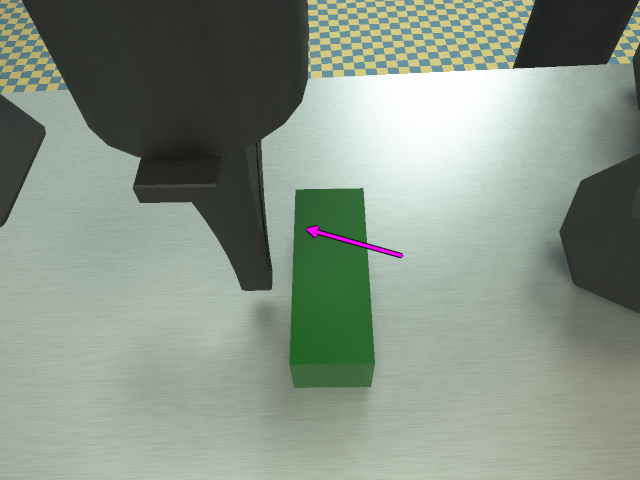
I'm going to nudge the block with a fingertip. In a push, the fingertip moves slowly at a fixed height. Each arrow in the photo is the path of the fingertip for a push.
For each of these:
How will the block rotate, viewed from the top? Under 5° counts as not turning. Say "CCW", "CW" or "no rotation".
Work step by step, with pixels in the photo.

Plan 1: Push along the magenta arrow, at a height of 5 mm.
Center of mass: (330, 282)
Path: (401, 255) to (308, 229)
Looking along the push, its line passes 30 mm right of the center of mass.
Pushing on the right turns it counterclockwise.
Answer: CCW
